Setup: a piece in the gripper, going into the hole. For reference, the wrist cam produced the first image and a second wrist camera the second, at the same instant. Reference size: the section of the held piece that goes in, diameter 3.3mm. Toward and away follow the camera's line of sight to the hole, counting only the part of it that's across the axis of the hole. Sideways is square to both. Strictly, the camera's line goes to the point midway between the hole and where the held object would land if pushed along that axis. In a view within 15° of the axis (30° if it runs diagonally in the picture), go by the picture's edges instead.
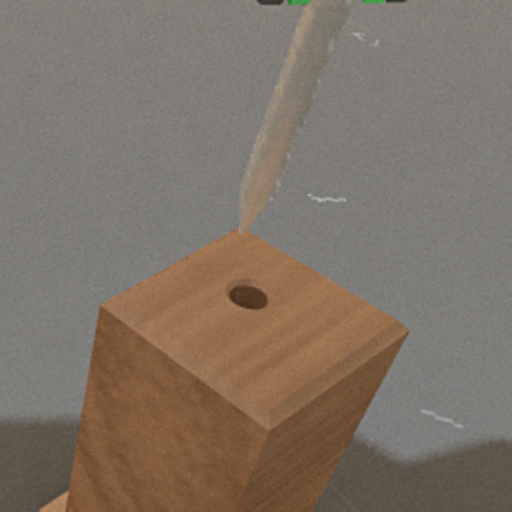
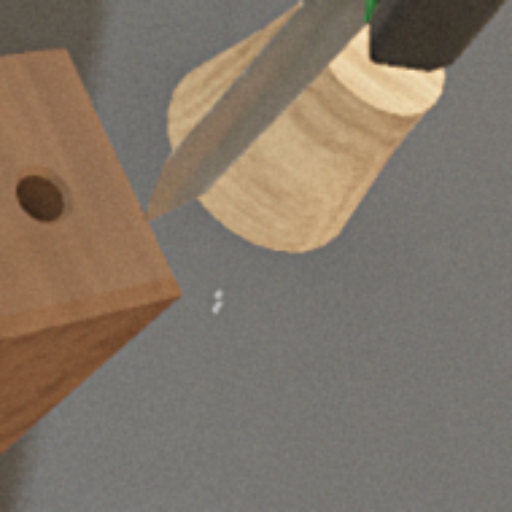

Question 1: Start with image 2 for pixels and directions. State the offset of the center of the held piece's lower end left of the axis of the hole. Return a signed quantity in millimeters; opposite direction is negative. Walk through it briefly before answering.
Tip at (147, 218), hole at (43, 194)
Gap along the axis ≈ 2.2 mm
Pushed straight in, it lands at (128, 236)
Its miss has a component of 91.4 px right
Scale that way ≈ 14.91 px/mm
Offset = 91.4 / 14.91 = 6.1 mm
Answer: -6.1

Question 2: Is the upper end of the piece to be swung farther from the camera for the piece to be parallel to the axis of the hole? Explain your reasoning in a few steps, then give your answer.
Tip at (147, 218)
10 mm back along its center line: (234, 123)
If it were straight, that would be at (242, 122)
The difference has a component of 6.5 px closer to the camera
At about 11.56 px/mm, that's 6.5 / 11.56 = 0.6 mm
Its upper end leans asin(0.6 / 10) = 3° that way, so its tip points farther from the camera
Answer: Yes

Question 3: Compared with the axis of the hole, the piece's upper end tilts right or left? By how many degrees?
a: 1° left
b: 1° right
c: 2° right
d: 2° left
d
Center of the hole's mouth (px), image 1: (249, 293)
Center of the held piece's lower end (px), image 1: (241, 232)
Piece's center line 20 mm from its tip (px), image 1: (317, 32)
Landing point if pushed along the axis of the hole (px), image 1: (236, 250)
